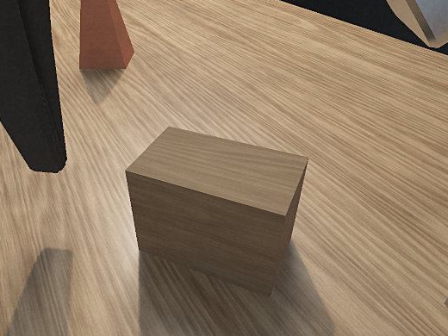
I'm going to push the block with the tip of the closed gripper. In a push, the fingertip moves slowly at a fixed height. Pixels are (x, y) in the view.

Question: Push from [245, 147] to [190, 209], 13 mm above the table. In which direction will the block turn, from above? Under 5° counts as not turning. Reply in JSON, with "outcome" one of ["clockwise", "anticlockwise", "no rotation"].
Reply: {"outcome": "anticlockwise"}
